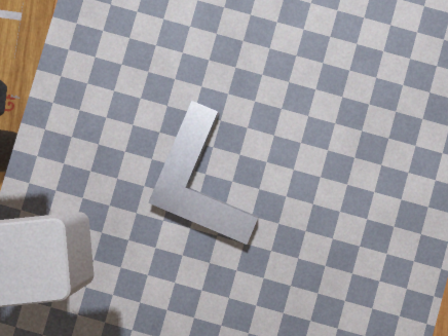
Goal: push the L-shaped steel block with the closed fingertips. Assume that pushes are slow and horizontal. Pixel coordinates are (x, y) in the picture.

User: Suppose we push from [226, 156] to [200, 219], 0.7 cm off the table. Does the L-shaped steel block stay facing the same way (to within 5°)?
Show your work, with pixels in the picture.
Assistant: In the picture, it goes mostly down.
The center of mass is at [197, 181].
The push's line passes right of the center of mass.
Pushing down, right of the center of mass, turns it clockwise.
Answer: No
